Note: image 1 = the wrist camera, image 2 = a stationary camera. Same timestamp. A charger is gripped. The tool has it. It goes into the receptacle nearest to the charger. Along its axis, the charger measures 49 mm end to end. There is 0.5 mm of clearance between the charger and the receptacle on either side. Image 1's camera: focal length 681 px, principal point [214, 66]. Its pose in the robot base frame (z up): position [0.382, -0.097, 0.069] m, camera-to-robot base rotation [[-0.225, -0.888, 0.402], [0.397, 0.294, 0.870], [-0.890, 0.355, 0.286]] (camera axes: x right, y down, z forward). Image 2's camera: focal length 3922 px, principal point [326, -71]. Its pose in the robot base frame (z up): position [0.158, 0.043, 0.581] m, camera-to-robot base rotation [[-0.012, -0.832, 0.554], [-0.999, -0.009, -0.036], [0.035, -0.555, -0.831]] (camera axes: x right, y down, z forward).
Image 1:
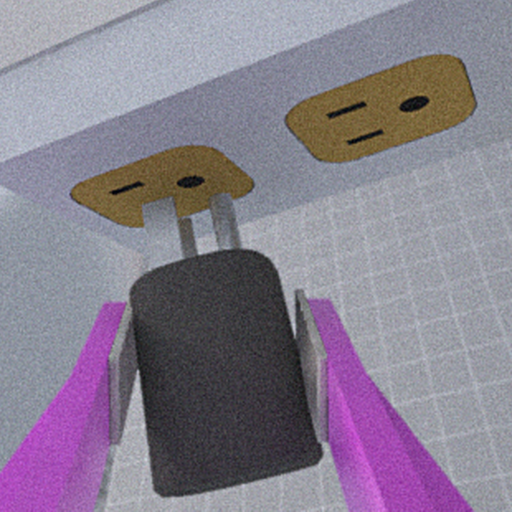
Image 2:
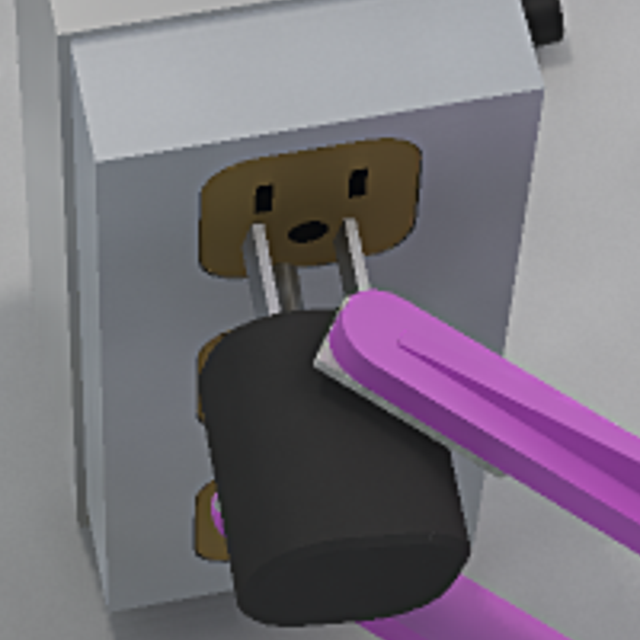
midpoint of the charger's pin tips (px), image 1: [191, 204]
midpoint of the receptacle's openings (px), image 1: [165, 190]
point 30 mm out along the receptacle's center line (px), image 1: [182, 345]
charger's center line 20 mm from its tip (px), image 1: [210, 303]
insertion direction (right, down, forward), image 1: [-0.14, -0.81, 0.56]
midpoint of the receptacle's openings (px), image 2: [309, 210]
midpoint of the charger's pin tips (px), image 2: [289, 248]
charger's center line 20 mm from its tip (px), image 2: [315, 383]
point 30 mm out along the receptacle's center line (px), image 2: [357, 409]
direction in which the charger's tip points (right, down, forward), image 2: [-0.18, -0.84, 0.50]
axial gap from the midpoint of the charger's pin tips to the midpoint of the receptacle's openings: 3.0 mm
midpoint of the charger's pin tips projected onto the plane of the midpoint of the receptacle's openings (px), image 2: [284, 228]
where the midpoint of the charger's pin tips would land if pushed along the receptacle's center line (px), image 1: [189, 190]
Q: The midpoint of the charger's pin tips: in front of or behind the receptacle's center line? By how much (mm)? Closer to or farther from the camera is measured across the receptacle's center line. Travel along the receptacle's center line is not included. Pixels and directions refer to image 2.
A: behind, 3.3 mm
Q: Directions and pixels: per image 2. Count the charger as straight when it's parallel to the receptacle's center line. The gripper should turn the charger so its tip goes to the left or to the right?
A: So the tip goes to the left.
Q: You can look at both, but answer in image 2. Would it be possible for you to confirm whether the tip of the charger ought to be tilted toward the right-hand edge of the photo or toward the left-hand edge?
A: It ought to be tilted toward the left-hand edge.
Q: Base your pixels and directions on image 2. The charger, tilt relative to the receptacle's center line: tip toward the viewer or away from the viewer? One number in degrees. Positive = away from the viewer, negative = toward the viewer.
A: -2.2
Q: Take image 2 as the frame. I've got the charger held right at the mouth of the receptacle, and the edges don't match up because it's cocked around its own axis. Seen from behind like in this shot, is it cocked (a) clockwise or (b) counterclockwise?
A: a
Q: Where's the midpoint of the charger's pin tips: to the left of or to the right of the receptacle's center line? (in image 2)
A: left
